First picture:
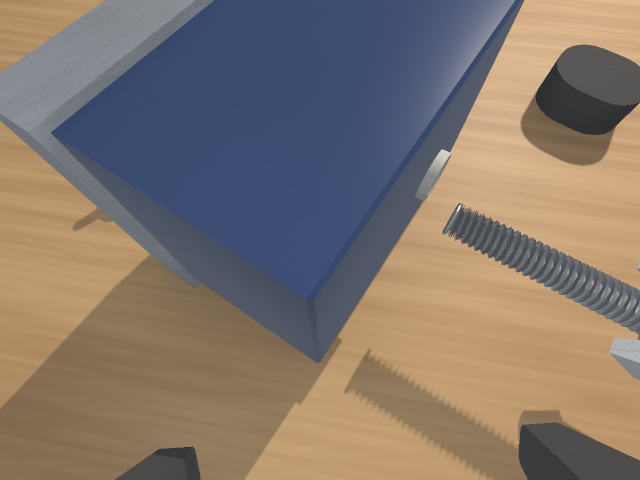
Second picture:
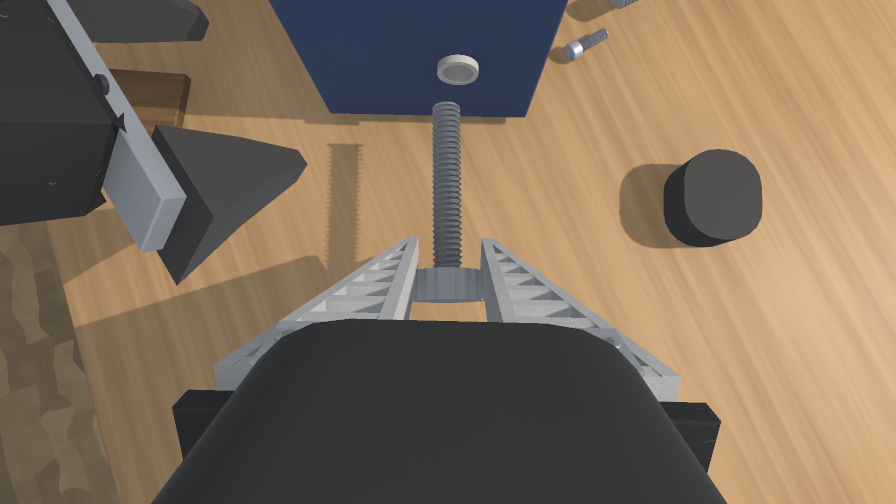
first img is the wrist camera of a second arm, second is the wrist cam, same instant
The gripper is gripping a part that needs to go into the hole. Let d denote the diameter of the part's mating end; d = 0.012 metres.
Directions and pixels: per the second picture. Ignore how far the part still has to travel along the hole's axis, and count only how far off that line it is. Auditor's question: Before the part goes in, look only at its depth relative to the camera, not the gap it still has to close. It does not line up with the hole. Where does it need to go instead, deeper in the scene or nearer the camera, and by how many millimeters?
Nearer the camera, 9.4 mm
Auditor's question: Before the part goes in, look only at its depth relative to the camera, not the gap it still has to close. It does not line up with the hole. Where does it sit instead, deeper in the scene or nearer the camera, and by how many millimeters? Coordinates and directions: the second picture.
Deeper in the scene, 9.4 mm
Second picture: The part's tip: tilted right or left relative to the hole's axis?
left
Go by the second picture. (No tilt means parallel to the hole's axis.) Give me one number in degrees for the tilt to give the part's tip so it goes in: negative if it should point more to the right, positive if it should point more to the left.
-2°
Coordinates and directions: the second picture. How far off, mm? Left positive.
4.4 mm
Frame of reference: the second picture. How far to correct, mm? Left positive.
-4.4 mm
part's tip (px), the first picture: (450, 218)
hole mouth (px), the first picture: (437, 178)
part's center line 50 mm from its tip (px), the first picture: (606, 295)
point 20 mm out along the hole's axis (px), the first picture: (497, 208)
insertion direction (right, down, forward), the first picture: [-0.84, -0.50, 0.22]
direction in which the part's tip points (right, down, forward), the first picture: [-0.85, -0.48, 0.21]
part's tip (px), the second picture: (446, 107)
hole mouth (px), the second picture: (457, 74)
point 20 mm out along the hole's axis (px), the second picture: (456, 120)
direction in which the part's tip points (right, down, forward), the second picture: [-0.01, -0.99, 0.17]
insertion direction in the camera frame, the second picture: [0.02, -0.99, 0.17]
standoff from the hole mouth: 9.8 mm
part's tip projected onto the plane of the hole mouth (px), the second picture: (446, 86)
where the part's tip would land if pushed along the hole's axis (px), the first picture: (423, 203)
